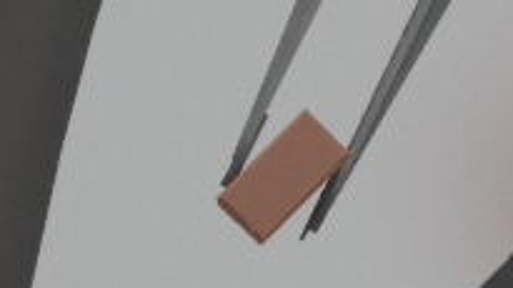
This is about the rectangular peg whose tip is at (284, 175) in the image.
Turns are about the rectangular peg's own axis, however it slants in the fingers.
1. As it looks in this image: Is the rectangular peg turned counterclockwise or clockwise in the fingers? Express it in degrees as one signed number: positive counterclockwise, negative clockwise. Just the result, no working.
-18
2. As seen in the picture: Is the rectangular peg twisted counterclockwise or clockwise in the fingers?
Clockwise
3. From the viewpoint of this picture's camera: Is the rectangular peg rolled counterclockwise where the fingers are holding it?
No
